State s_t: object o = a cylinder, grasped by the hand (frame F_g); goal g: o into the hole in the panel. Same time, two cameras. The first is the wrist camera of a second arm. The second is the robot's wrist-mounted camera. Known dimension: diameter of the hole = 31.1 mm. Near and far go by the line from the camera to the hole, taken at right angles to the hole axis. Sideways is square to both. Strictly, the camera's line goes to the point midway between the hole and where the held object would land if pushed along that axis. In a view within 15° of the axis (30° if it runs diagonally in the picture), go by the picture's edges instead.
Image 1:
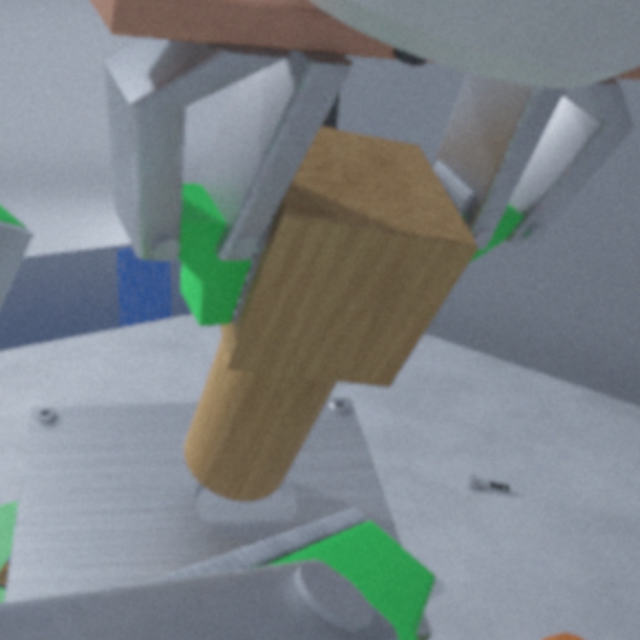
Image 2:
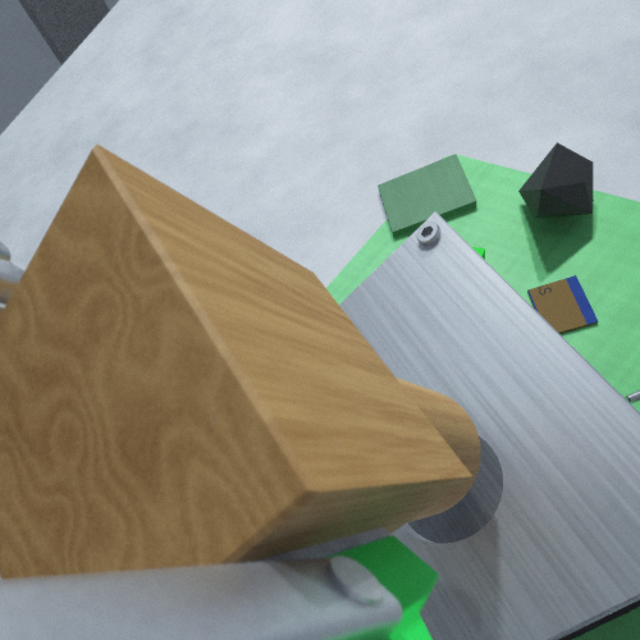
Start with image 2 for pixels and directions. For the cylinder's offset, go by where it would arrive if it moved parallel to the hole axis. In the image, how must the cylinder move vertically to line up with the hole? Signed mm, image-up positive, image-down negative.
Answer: -3.9 mm
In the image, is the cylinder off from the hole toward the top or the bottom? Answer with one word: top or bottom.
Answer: top
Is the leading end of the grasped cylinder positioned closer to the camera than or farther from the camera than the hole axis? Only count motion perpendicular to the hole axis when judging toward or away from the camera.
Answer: farther
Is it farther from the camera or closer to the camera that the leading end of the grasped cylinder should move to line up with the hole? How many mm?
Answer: closer, 2.5 mm
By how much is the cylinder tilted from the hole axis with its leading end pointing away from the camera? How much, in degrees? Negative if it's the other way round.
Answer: 7.9
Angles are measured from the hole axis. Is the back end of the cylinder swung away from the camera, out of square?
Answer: No
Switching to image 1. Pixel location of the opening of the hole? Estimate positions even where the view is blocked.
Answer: (245, 499)
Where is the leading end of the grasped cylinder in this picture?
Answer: (235, 457)
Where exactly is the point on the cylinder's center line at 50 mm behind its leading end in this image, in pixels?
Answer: (291, 331)
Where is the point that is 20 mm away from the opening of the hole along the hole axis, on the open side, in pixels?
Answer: (251, 455)
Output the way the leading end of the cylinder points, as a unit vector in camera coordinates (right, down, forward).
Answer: [-0.21, 0.67, 0.72]
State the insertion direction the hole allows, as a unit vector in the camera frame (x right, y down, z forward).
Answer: [-0.01, 0.72, 0.69]
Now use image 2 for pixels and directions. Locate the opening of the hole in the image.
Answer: (440, 483)
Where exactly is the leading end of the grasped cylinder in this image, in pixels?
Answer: (413, 453)
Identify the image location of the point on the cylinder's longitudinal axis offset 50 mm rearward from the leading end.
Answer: (304, 449)
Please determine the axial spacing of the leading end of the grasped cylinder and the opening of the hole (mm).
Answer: 16.8 mm
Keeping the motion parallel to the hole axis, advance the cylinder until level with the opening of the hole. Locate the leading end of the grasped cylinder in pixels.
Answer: (438, 466)
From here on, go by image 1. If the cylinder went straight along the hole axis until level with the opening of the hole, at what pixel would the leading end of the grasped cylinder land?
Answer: (231, 493)
